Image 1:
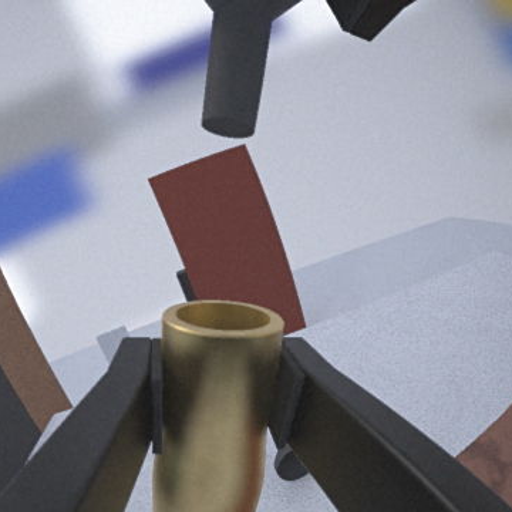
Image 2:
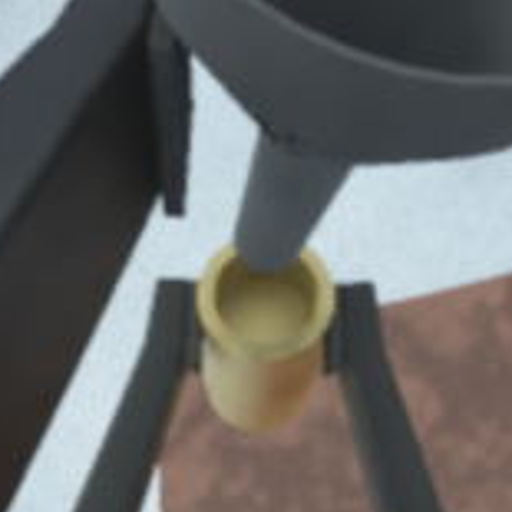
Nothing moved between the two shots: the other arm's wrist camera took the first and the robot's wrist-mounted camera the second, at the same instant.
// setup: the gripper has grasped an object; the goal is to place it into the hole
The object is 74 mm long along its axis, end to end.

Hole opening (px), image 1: (223, 314)
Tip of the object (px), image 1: (227, 128)
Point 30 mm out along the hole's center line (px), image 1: (227, 184)
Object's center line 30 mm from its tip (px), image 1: (241, 25)
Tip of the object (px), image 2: (266, 240)
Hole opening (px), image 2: (266, 293)
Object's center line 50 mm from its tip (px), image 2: (349, 43)
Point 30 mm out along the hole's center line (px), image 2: (270, 244)
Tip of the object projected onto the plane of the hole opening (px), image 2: (262, 310)
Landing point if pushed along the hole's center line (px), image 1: (222, 319)

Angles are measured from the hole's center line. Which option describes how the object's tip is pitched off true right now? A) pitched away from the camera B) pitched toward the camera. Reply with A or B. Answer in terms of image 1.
B

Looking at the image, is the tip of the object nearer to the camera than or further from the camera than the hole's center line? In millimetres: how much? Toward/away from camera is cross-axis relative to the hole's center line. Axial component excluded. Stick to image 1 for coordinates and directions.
Nearer, 3.9 mm

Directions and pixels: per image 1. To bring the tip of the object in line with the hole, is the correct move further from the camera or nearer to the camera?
Further

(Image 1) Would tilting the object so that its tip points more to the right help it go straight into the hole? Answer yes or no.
yes

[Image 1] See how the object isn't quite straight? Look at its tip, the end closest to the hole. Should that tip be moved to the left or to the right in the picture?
Right
